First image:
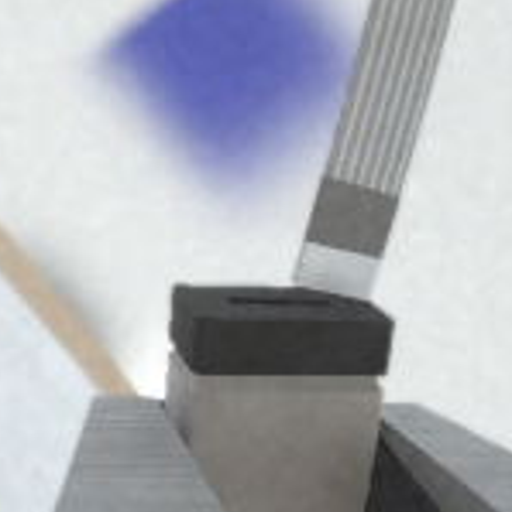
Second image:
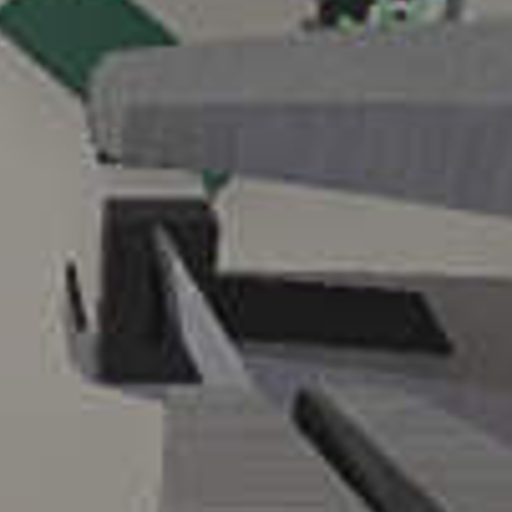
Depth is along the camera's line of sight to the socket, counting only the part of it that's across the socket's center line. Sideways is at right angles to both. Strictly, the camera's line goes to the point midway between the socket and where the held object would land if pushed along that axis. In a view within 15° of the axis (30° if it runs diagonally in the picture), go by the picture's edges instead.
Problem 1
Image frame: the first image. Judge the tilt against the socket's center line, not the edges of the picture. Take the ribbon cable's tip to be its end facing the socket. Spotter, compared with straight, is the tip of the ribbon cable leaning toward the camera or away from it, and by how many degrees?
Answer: Toward the camera, 5°
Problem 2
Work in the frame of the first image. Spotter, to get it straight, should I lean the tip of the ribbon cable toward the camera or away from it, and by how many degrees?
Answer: Away from the camera, 5°
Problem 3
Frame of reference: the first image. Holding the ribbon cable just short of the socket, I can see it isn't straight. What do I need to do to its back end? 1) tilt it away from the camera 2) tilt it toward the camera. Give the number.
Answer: 2
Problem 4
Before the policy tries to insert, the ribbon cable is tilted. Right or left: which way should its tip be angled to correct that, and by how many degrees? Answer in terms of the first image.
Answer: Right, 11 degrees
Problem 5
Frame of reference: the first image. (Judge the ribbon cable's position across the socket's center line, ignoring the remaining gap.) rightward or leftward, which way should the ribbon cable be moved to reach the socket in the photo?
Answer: leftward
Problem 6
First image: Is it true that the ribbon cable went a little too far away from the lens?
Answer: Yes
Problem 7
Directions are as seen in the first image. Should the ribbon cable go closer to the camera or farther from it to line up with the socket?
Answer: Closer
